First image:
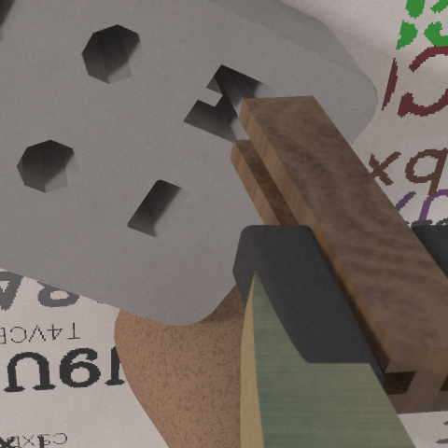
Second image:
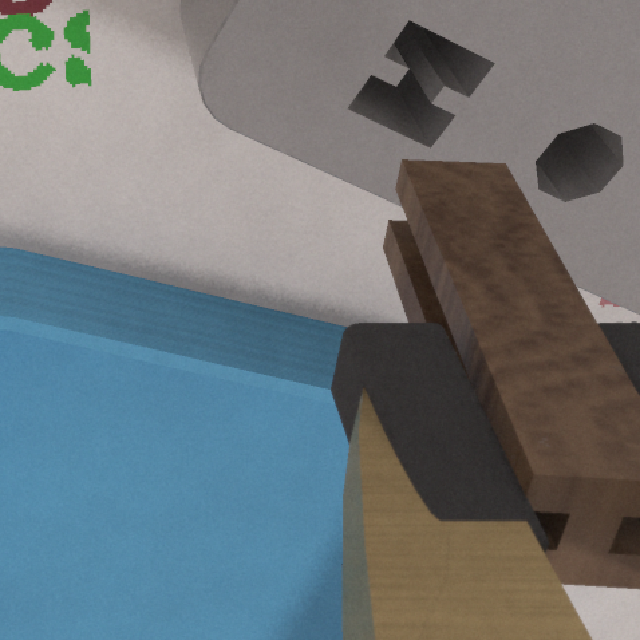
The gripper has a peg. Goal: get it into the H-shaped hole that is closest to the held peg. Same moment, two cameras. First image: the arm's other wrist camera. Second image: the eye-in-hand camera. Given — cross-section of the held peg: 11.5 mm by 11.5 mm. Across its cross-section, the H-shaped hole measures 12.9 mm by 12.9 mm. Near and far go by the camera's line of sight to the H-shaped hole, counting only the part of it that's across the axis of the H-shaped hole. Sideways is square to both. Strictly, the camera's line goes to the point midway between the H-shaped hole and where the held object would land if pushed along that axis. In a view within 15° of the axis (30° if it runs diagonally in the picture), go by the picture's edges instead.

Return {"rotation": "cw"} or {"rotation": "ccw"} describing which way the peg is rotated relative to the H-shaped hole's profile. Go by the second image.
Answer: {"rotation": "ccw"}

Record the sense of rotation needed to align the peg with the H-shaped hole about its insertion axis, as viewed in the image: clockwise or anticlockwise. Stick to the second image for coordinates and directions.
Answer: clockwise

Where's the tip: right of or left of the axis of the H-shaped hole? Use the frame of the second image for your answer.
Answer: Left

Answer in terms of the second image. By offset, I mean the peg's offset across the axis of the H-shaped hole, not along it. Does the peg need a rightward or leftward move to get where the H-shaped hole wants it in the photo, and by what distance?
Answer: Rightward, 4 mm

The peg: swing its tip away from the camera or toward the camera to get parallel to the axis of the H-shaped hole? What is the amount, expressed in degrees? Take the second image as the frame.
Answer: Toward, 4 degrees

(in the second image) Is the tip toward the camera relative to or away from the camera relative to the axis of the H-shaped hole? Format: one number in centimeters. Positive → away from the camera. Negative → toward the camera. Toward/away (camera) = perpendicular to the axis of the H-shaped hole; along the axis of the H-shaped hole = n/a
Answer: 0.5

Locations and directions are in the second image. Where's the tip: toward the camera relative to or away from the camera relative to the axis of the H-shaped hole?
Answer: Away

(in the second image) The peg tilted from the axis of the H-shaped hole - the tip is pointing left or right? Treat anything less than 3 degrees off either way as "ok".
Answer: ok

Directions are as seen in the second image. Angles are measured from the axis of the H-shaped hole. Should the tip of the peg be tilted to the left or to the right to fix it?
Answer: The tip should be tilted to the left.
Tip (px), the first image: [270, 128]
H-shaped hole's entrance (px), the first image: [230, 106]
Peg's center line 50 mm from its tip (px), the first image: [410, 353]
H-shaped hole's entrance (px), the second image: [420, 86]
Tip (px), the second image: [442, 206]
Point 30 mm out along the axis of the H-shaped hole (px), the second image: [493, 207]
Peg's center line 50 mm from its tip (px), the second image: [572, 496]
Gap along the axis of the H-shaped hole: 1.9 cm
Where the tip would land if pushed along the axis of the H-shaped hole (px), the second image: [402, 132]
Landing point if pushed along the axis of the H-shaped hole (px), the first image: [241, 75]
